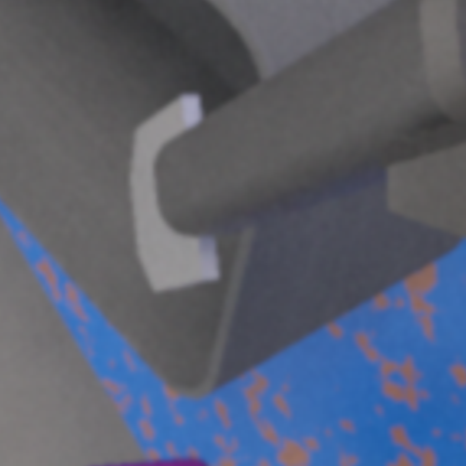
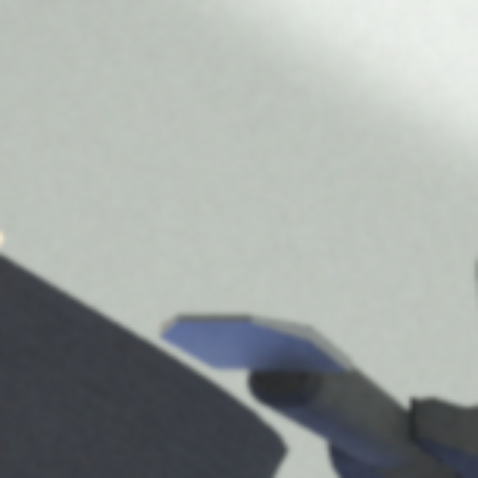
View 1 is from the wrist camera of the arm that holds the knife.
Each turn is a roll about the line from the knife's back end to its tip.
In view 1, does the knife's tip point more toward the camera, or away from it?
away
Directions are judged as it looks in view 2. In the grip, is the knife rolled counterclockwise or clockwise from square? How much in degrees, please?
7° clockwise
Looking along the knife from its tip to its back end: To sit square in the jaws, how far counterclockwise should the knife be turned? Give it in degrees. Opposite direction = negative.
7
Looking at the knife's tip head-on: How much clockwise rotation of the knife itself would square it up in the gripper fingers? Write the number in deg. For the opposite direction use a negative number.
-7
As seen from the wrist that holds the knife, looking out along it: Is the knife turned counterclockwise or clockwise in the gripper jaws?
counterclockwise
